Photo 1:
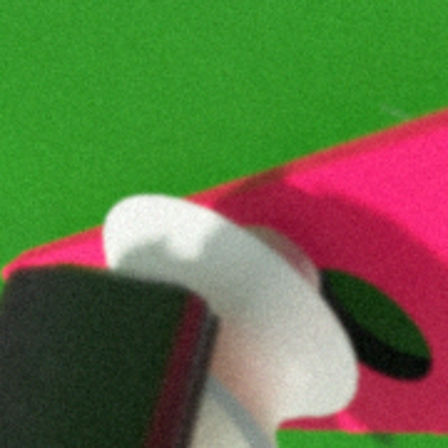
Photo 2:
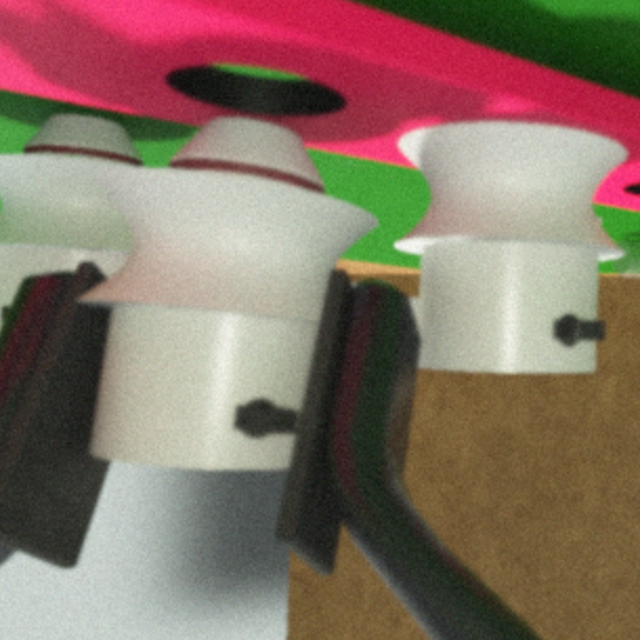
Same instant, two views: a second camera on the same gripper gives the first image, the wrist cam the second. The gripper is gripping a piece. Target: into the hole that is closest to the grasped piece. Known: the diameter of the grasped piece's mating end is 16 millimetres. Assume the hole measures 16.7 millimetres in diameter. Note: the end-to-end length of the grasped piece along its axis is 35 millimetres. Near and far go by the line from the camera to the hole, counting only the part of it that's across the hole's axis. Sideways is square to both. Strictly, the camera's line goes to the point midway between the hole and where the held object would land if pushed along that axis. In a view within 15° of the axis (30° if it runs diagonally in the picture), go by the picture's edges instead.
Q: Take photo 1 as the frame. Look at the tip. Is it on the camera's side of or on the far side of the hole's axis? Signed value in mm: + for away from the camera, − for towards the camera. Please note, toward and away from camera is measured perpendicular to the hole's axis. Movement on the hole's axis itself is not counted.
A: 0
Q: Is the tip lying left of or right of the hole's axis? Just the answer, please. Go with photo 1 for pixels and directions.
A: Left
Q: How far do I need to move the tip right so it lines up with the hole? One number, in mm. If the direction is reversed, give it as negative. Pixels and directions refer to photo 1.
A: 11
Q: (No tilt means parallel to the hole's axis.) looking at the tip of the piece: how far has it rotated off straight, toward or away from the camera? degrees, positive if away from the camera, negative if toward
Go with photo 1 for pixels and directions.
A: +5°
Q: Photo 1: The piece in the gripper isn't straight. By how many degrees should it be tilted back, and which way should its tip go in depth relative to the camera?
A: 5°, tip toward the camera
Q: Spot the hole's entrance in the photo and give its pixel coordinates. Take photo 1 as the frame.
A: [367, 327]
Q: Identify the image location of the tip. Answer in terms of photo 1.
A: [278, 263]
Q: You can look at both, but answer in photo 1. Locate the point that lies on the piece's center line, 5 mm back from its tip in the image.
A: [250, 294]
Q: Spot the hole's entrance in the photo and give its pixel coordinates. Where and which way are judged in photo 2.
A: [259, 93]
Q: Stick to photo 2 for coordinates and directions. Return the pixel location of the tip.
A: [256, 132]
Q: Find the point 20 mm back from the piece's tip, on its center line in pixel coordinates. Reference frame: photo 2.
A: [231, 311]
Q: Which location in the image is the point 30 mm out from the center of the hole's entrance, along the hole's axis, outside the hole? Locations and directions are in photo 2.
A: [244, 402]
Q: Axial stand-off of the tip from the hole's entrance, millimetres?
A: 1 mm
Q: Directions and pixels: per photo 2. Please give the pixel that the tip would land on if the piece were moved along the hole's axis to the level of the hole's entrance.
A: [256, 121]
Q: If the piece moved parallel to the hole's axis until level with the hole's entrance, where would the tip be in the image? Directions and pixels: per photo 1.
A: [286, 255]
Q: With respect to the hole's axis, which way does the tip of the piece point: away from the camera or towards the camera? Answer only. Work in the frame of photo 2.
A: Away
